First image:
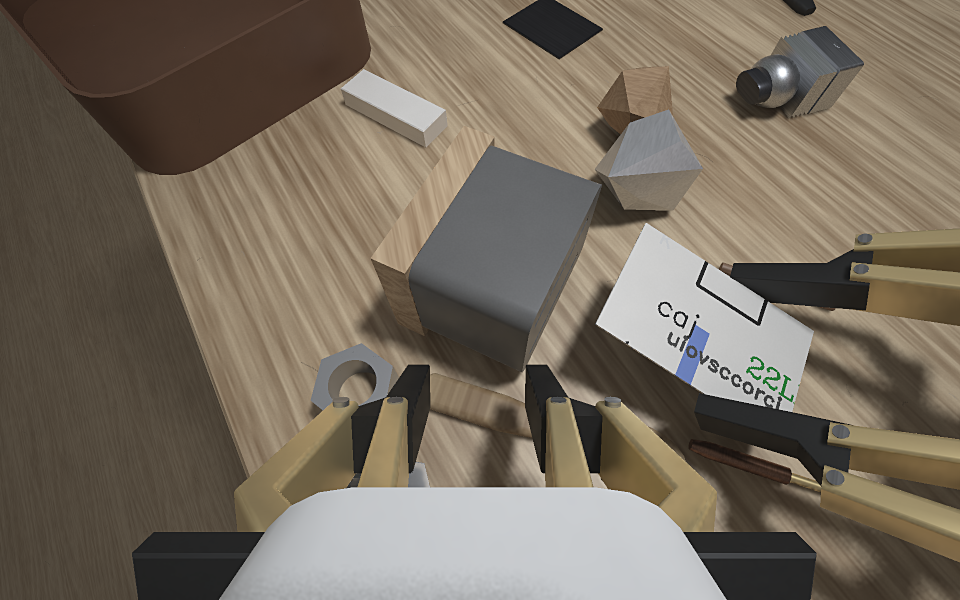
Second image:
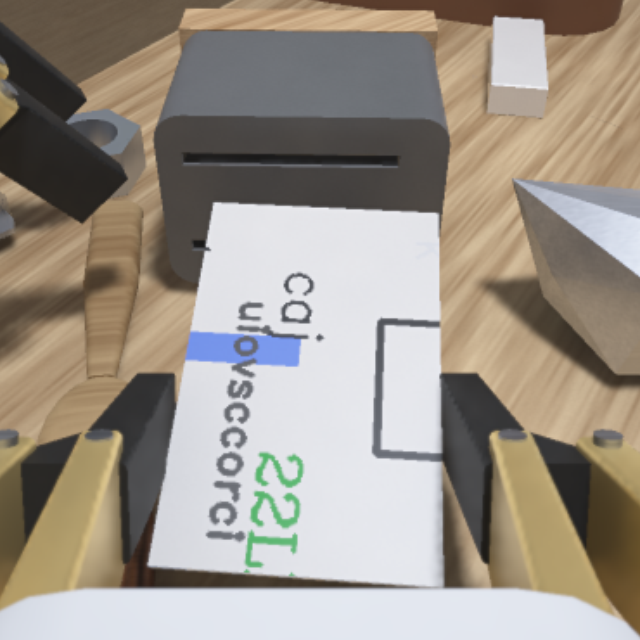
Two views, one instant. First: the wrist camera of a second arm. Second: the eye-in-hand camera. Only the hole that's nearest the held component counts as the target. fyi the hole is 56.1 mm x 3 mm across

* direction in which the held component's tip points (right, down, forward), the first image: [-0.84, -0.54, -0.01]
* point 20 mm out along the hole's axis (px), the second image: [286, 204]
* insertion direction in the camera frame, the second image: [0.03, -0.63, 0.78]
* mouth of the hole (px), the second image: [290, 160]
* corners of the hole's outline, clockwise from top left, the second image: [182, 153], [398, 156], [397, 166], [183, 163]
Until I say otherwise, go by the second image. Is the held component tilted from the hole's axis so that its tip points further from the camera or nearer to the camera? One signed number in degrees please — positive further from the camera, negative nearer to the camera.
-16.1
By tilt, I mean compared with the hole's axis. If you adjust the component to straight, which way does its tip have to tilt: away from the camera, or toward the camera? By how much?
Away from the camera, 16.1 degrees
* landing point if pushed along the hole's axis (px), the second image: [326, 160]
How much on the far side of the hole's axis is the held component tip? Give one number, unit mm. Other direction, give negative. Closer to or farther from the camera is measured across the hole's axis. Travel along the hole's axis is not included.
-1
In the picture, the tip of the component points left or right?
right
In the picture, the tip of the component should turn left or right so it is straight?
left
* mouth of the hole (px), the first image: [563, 269]
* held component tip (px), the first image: [621, 270]
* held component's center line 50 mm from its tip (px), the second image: [309, 397]
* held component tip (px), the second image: [325, 208]
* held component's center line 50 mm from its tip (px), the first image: [725, 337]
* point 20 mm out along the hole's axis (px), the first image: [610, 288]
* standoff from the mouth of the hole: 21 mm
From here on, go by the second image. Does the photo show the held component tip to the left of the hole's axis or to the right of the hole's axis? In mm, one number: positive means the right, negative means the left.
10
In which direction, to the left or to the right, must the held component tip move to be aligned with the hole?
left
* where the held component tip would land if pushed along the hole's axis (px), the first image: [571, 251]
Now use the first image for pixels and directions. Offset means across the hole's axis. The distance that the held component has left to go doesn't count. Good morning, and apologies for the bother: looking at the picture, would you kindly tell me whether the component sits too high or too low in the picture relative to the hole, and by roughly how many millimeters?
Too high, by 8 mm
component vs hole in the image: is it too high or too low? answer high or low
high
